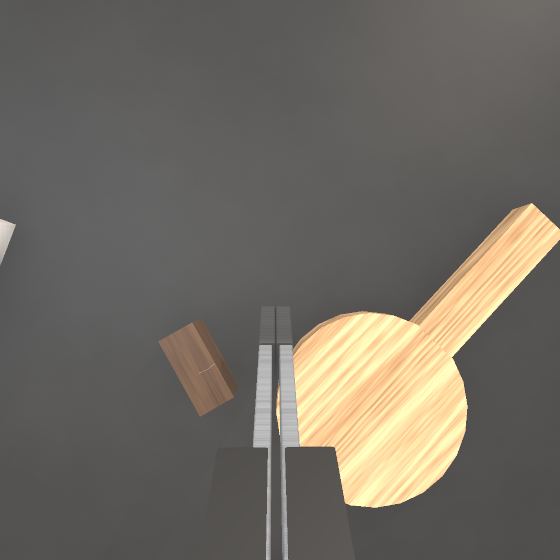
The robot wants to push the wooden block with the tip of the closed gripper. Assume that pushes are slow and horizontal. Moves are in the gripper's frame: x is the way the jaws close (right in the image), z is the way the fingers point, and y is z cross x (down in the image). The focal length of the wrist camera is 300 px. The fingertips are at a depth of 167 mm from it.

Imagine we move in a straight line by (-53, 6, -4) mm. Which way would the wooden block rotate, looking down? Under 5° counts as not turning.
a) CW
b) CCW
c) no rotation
b

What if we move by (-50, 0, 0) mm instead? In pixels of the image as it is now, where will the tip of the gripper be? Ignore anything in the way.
(184, 323)

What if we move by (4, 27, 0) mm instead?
(281, 359)
